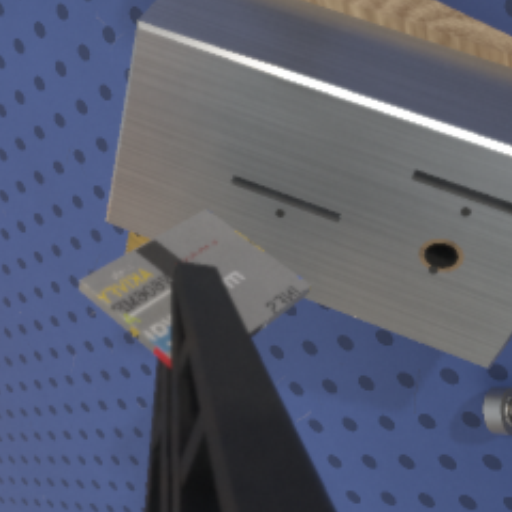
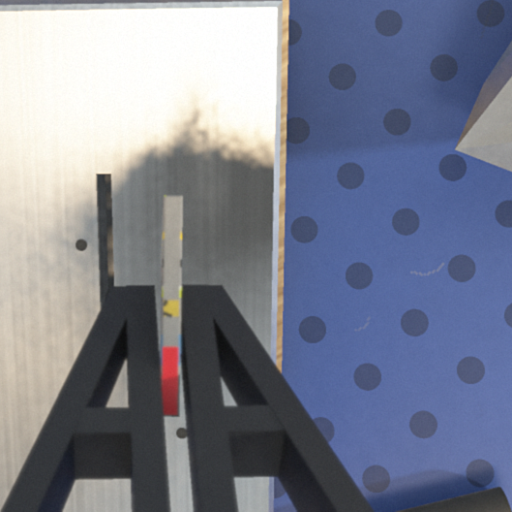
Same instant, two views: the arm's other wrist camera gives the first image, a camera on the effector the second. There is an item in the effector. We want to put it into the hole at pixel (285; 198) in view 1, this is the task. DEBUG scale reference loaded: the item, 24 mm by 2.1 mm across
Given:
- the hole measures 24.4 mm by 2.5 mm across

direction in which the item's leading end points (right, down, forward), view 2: [0.03, 0.09, 1.00]
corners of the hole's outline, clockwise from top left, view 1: [233, 174], [341, 214], [338, 223], [230, 183]
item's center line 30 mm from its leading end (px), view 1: [141, 325]
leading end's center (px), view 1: [256, 249]

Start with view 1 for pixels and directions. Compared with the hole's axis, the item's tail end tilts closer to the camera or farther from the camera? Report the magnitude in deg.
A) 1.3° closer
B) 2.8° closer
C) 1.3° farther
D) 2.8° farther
B

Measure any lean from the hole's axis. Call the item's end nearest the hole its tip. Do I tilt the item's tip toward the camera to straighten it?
Yes.
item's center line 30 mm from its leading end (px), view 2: [171, 305]
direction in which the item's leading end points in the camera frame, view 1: [0.66, -0.38, 0.65]

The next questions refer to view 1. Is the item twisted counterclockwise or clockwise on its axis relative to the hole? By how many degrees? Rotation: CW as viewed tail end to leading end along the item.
clockwise, 1.1°
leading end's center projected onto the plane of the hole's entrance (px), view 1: [298, 153]

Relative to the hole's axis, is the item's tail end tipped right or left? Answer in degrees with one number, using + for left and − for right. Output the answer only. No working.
22.1

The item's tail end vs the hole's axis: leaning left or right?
left
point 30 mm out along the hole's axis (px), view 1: [246, 288]
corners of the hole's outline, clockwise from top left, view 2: [96, 173], [111, 173], [115, 313], [100, 313]
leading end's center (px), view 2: [168, 311]
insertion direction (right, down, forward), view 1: [0.35, -0.60, 0.72]
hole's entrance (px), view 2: [105, 244]
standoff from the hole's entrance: 32.4 mm

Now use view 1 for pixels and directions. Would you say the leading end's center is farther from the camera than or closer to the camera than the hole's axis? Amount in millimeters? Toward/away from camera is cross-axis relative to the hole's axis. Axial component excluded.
closer, 12.1 mm

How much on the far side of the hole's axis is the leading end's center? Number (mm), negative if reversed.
-12.1
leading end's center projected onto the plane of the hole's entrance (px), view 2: [178, 241]
